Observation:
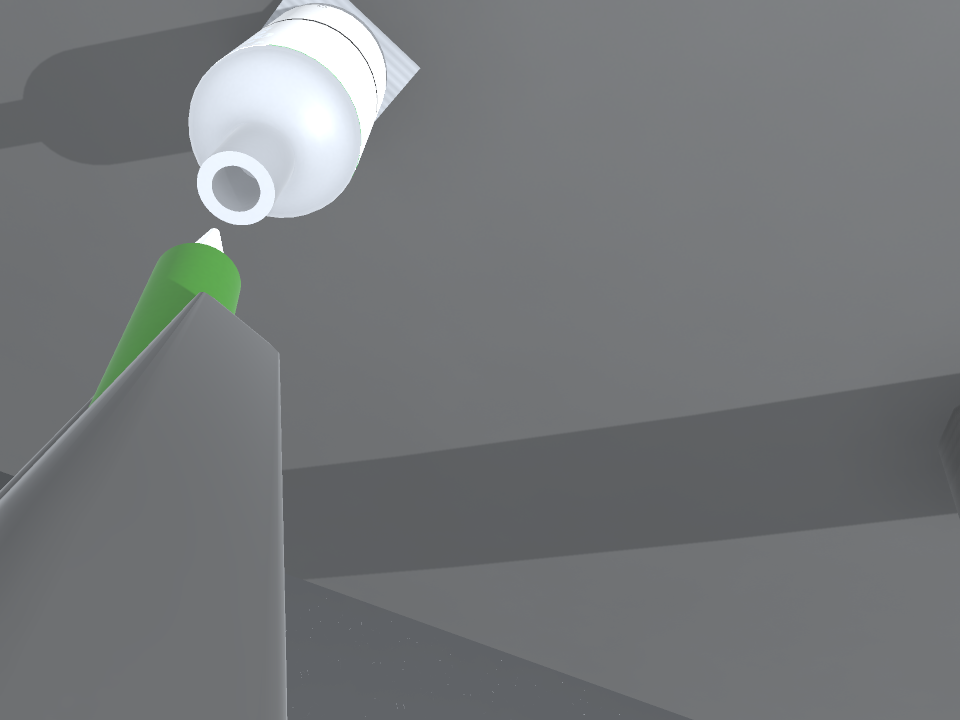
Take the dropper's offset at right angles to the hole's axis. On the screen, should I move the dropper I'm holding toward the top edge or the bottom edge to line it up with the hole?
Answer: top
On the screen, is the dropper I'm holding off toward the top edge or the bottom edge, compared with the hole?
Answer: bottom
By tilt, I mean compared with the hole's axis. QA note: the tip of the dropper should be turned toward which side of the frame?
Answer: Right
